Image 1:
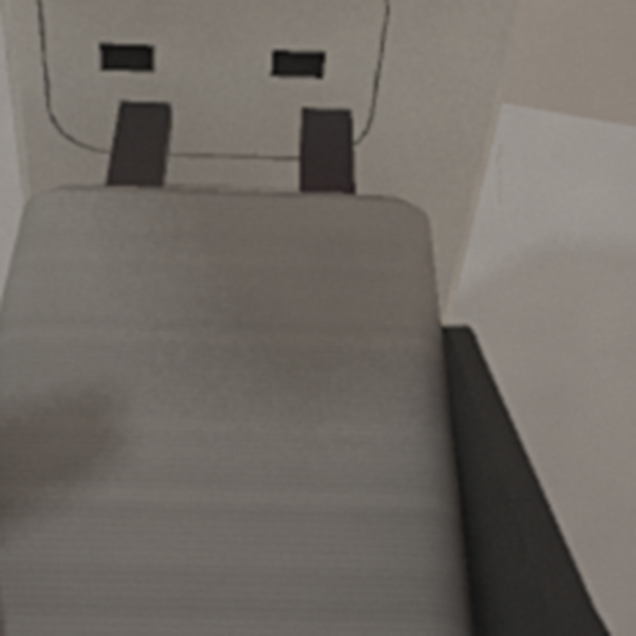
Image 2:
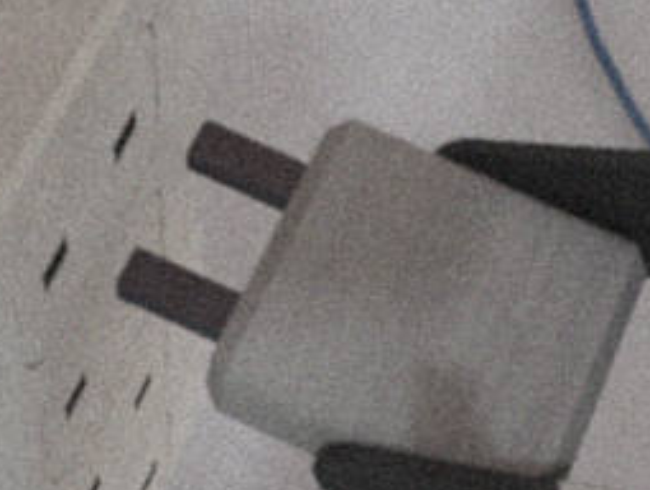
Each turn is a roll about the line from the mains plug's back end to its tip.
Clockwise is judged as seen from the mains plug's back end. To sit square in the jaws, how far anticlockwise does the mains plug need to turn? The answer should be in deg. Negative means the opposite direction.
1.9
